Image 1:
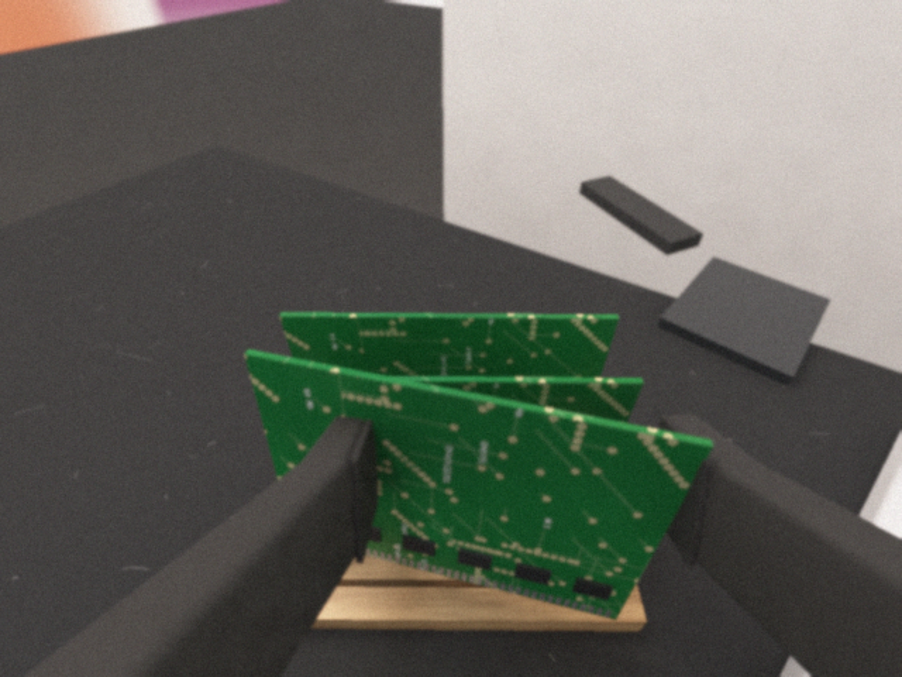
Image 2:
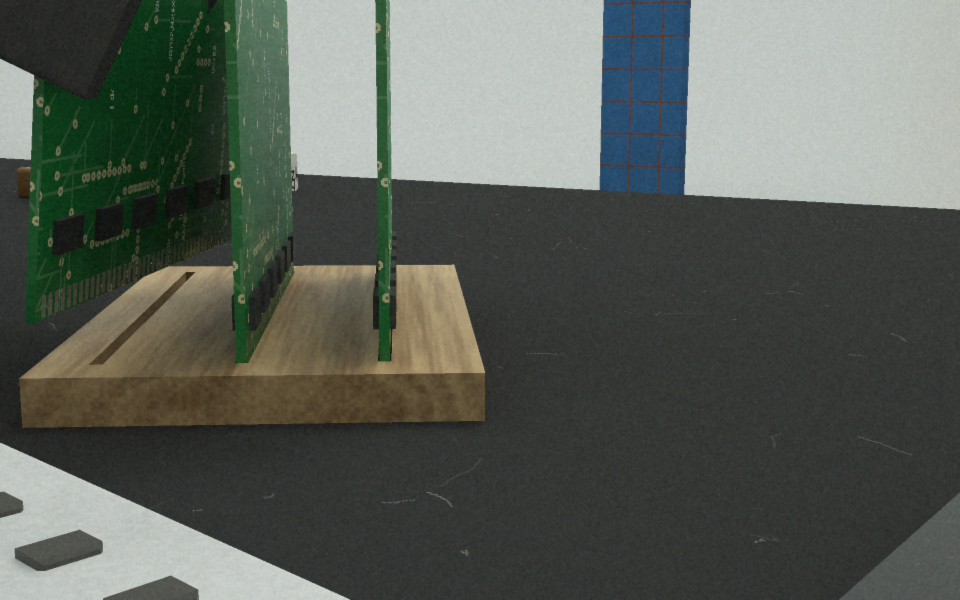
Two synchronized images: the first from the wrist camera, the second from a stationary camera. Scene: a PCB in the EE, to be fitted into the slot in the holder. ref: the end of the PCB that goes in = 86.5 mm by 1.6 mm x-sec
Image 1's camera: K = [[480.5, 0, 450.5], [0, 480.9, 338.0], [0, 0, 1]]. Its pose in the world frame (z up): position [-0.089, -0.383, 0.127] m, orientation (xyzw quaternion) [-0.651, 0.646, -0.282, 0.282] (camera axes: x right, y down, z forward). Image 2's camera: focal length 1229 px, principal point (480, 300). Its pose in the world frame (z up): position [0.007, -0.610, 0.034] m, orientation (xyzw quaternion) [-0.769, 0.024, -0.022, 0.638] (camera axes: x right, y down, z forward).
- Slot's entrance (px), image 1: (447, 583)
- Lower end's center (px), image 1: (446, 573)
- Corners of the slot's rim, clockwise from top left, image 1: (294, 578), (600, 580), (602, 589), (292, 586)
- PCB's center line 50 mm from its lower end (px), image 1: (457, 446)
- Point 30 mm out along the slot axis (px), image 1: (447, 533)
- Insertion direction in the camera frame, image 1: [0.00, 0.73, 0.68]
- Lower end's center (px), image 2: (150, 272)
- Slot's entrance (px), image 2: (152, 309)
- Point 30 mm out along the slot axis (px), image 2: (144, 147)
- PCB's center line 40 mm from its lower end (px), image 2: (162, 54)
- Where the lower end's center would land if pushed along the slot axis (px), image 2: (151, 309)
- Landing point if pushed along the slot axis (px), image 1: (446, 584)

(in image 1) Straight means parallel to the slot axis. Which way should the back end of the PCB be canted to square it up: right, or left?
It should be canted left.

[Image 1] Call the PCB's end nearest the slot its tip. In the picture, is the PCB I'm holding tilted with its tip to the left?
Yes

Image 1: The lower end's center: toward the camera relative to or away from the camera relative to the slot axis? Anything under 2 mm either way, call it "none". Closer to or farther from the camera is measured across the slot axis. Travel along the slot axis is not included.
none

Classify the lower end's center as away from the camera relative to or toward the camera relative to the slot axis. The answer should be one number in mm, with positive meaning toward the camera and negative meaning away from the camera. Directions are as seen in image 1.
0.1

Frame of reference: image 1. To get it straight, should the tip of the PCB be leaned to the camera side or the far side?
Lean it 6.3° to the far side.

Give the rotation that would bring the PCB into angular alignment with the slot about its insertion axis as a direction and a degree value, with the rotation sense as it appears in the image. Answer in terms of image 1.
anticlockwise 13.0 deg

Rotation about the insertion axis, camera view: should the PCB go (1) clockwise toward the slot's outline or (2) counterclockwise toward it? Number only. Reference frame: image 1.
2

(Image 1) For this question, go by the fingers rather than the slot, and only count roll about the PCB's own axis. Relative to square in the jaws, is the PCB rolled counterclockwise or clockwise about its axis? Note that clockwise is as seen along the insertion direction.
Clockwise
